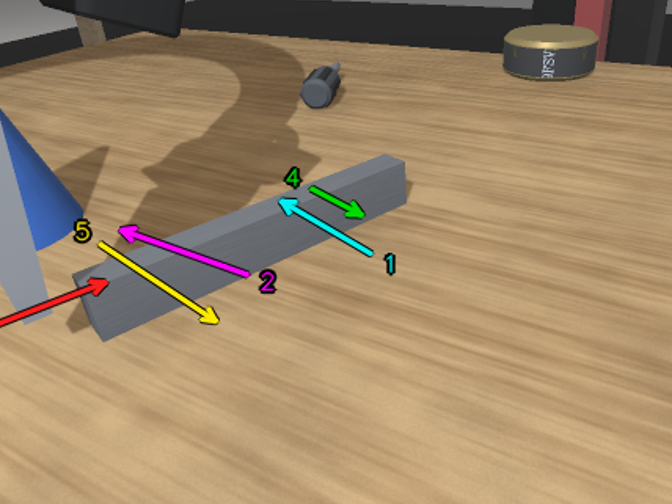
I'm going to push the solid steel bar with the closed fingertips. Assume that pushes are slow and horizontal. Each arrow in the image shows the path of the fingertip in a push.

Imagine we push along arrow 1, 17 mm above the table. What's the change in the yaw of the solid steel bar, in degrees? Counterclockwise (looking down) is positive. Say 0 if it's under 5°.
20
